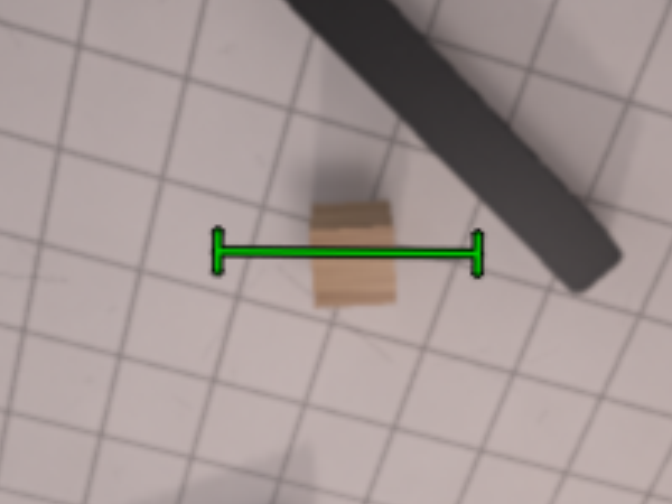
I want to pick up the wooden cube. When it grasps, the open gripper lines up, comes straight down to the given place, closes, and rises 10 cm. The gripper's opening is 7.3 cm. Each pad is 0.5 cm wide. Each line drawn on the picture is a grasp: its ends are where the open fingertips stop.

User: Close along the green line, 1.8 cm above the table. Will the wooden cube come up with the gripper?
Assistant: Yes.
